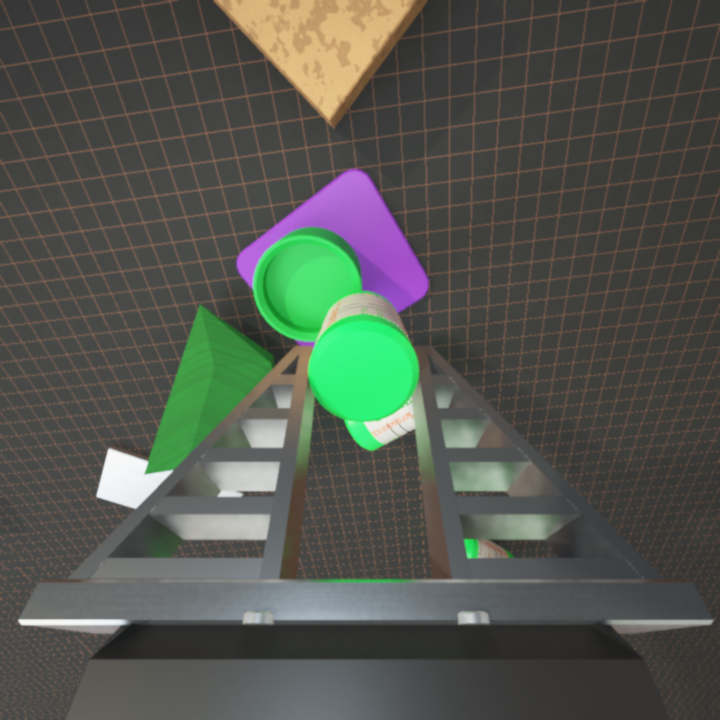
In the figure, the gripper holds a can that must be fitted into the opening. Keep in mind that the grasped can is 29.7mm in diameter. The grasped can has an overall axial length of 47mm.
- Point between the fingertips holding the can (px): (363, 361)

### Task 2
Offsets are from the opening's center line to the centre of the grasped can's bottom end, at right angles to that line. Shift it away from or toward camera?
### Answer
Toward

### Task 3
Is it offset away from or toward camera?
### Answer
Away
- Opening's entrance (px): (307, 292)
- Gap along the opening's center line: 4 mm
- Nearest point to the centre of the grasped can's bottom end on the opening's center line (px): (306, 295)
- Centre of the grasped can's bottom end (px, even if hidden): (362, 327)

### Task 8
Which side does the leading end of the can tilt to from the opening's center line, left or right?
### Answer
Right

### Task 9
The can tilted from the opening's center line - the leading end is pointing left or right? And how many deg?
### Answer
Right, 2 degrees

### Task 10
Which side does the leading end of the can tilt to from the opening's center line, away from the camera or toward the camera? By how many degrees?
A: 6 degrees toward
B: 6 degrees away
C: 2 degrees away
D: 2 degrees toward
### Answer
B

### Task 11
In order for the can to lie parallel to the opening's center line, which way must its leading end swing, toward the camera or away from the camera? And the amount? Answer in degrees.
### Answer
Toward, 6 degrees
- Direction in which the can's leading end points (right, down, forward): [0.00, -0.37, 0.93]
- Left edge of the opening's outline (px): (261, 284)
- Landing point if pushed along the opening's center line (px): (362, 324)
